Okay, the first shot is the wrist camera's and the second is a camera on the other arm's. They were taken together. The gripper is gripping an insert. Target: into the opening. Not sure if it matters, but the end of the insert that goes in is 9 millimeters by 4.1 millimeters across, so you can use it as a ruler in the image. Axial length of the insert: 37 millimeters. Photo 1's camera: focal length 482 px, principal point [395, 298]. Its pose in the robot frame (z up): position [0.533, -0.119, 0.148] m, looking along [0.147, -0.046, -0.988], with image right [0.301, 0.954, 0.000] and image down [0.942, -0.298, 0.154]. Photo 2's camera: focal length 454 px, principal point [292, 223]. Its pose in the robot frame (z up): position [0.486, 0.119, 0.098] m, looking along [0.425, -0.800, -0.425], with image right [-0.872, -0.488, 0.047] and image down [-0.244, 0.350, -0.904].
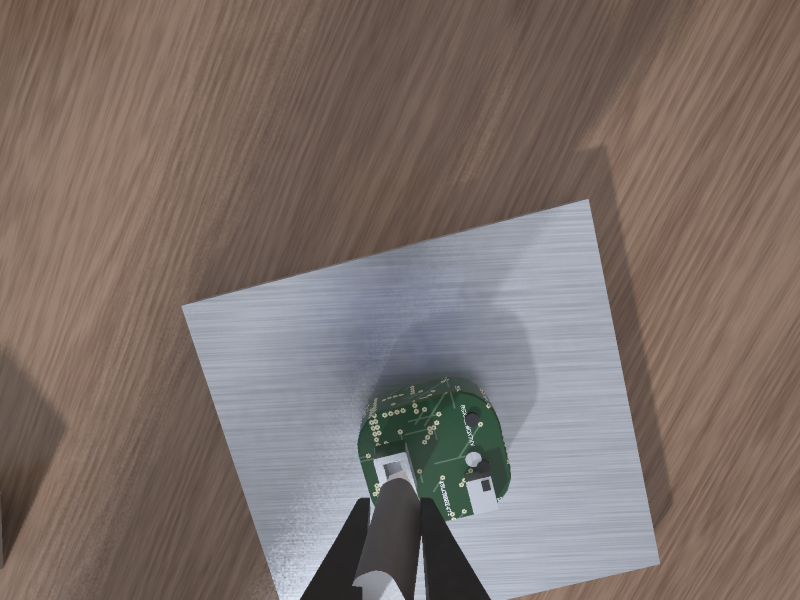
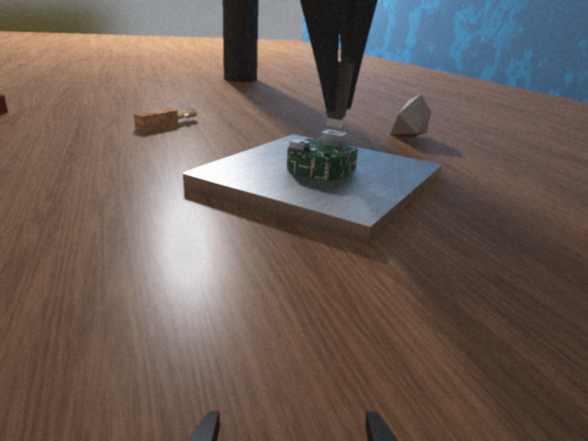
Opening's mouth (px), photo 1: [395, 479]
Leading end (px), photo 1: [404, 487]
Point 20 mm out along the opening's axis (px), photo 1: [396, 527]
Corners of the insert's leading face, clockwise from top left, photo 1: [390, 475], [403, 469], [419, 498], [405, 504]
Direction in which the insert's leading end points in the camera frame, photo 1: [0.13, -0.16, 0.98]
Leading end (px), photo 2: [333, 126]
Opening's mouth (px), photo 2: [334, 132]
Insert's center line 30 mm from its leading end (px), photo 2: [341, 74]
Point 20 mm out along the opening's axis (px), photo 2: [337, 99]
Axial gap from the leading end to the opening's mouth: 4.5 mm
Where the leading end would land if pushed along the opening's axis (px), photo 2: [333, 133]
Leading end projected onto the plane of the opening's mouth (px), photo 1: [404, 477]

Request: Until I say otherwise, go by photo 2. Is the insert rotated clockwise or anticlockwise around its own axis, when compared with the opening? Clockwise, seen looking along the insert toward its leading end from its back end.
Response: Anticlockwise

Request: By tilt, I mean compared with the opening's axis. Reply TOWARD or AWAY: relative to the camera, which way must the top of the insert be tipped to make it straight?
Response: TOWARD

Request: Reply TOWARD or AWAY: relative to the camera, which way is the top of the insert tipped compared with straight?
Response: AWAY

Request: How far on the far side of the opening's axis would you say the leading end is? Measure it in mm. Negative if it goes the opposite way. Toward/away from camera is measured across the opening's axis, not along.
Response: -2.0

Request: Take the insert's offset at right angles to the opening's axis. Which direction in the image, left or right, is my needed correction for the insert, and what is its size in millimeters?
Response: Right, 1.1 mm

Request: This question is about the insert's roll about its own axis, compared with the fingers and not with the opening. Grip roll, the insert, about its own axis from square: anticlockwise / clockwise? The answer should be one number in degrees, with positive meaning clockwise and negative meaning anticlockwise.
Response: -27

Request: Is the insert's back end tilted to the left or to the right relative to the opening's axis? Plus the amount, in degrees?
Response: Right, 4°

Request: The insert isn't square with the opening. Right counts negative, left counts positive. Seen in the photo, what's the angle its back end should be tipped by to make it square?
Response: 4°

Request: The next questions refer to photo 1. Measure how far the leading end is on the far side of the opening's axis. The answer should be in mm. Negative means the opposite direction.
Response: -0.4

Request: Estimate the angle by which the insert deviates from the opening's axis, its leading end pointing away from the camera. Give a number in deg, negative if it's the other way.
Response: -1
